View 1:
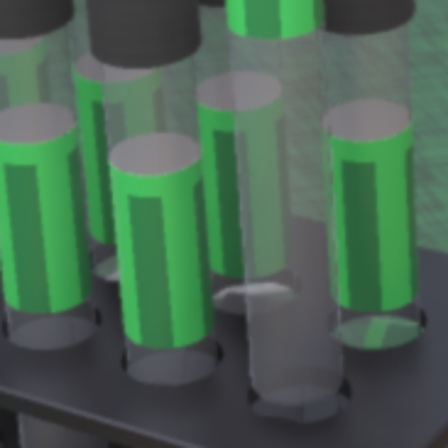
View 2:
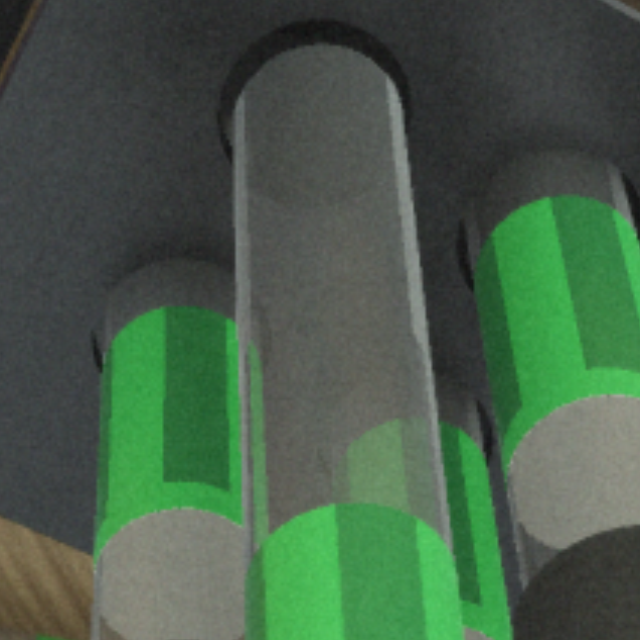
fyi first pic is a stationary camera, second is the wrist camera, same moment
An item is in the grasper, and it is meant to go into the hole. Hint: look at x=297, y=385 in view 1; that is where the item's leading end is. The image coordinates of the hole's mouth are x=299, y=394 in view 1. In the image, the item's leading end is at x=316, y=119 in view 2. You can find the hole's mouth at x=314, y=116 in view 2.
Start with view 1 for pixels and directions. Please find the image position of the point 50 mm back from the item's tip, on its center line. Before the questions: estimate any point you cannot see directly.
x=277, y=38
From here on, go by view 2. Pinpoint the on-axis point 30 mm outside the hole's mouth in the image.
x=332, y=334
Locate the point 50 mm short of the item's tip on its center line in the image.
x=348, y=563
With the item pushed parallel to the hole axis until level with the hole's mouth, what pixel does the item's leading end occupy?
x=315, y=108
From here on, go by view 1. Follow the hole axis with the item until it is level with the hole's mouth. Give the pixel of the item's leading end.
x=298, y=396
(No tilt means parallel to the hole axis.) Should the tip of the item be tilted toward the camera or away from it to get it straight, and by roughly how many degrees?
Away from the camera, 3°
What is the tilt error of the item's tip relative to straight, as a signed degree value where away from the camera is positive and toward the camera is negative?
-3°
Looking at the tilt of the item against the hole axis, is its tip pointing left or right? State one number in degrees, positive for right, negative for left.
0
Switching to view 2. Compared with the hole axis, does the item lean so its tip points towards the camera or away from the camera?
towards
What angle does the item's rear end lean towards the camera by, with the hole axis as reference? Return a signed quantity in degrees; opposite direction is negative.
-3
